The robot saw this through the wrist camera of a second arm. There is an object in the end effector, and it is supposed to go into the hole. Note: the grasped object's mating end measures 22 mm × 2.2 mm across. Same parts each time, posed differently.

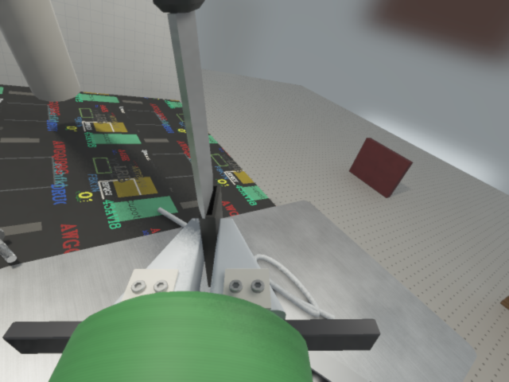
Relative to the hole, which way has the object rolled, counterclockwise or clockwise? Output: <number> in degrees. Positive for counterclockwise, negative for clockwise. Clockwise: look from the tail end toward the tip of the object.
-4

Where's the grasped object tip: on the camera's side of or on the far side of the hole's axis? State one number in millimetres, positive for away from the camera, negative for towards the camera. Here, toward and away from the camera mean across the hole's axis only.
-4

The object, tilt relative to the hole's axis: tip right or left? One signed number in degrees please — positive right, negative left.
1
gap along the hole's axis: 1 mm

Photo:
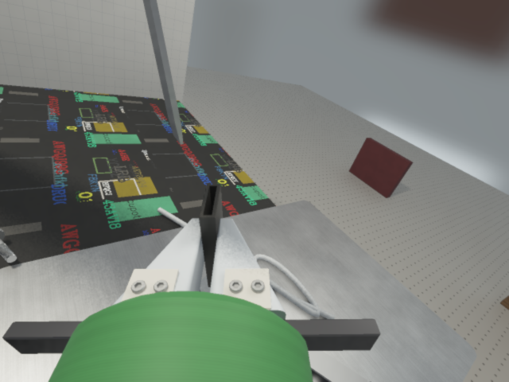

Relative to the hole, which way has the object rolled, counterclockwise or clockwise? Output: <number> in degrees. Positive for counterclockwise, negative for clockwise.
23

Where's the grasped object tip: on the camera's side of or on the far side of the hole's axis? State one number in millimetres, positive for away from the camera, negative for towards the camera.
12

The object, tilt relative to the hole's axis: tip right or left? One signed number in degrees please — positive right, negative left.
3
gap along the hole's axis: 27 mm

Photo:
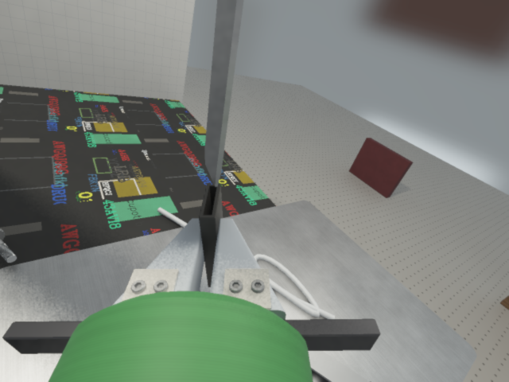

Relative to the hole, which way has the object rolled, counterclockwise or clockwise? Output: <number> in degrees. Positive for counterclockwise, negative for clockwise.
21

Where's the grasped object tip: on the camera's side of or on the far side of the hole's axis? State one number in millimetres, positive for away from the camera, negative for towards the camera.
8

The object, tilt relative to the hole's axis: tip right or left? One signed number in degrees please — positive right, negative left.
-9
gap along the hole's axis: 9 mm

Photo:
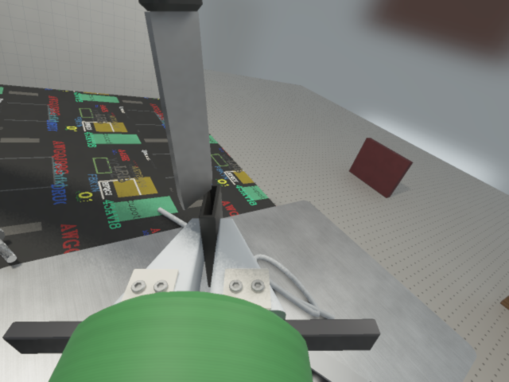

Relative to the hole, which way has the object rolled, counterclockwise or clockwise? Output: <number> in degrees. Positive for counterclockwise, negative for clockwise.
-30

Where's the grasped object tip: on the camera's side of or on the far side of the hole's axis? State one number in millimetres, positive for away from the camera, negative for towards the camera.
2

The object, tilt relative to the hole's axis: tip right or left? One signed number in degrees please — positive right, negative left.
0
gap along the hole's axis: 0 mm

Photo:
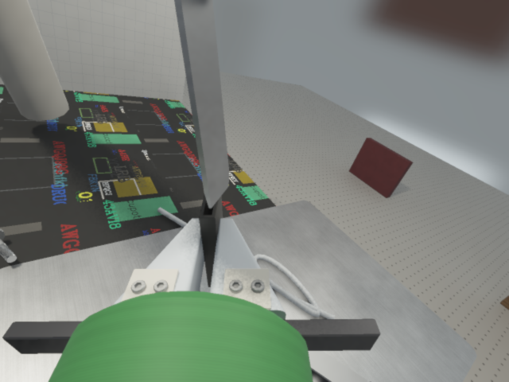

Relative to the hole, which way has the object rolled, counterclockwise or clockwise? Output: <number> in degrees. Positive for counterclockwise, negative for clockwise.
-18

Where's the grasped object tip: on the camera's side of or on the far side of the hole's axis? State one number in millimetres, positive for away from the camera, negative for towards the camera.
-4

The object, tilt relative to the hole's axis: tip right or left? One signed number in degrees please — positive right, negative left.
2
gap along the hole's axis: 4 mm

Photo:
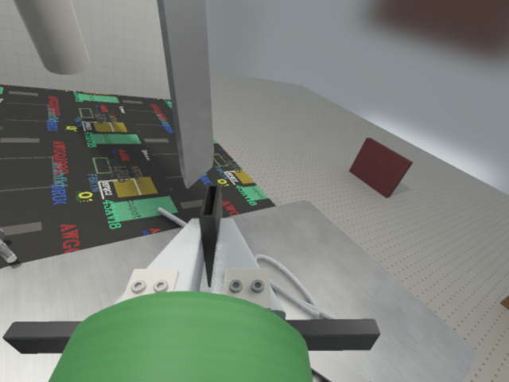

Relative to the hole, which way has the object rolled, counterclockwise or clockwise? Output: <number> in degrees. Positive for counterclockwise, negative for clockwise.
-23

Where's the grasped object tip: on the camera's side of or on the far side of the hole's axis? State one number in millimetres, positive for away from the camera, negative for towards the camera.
-3

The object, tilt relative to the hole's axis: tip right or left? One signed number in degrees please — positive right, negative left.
-1
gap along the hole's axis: 15 mm

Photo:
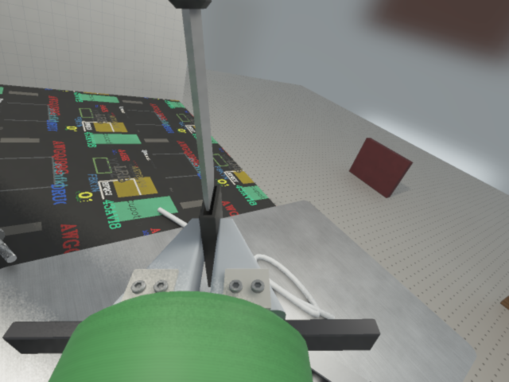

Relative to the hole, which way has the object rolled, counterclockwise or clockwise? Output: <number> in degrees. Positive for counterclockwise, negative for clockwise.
0

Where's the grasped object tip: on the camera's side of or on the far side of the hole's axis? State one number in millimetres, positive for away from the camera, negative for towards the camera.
0

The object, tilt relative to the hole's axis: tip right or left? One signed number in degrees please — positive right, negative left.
0
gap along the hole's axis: 1 mm

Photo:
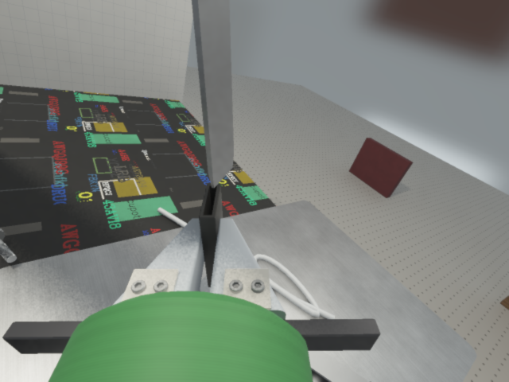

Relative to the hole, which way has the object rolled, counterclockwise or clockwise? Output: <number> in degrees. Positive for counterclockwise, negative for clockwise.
-22

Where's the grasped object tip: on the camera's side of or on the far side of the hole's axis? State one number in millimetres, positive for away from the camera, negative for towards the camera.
5

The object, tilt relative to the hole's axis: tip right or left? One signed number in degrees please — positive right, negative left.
0
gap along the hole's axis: 9 mm
